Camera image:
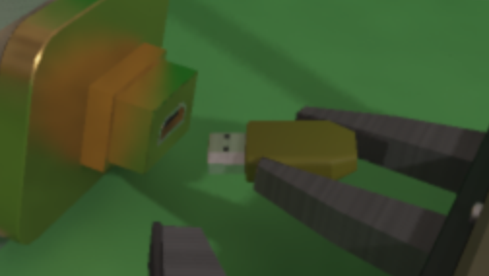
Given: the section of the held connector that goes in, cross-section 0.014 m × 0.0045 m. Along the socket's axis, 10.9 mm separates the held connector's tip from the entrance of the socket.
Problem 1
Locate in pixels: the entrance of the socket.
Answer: (172, 121)

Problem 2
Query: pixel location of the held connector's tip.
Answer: (209, 150)

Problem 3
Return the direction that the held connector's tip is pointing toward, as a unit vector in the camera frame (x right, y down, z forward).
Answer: [-0.98, 0.02, 0.18]

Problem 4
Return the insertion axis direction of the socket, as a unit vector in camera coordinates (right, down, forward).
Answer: [-0.88, -0.28, 0.40]

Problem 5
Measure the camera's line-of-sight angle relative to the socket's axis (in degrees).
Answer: 73

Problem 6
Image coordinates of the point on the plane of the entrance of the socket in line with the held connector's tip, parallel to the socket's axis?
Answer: (168, 136)

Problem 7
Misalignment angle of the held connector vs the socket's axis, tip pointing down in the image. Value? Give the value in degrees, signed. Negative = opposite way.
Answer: 19

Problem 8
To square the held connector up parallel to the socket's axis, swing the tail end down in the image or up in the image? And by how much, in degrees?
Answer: 19° down

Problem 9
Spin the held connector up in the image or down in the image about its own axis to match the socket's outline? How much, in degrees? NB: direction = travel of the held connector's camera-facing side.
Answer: 2° up

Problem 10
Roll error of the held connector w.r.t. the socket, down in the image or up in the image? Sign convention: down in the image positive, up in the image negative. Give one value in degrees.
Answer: 2

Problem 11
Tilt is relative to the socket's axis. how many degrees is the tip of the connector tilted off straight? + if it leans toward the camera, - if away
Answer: +11°

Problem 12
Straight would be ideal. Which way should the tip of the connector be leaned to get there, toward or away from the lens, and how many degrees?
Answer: Away from the lens, 11°
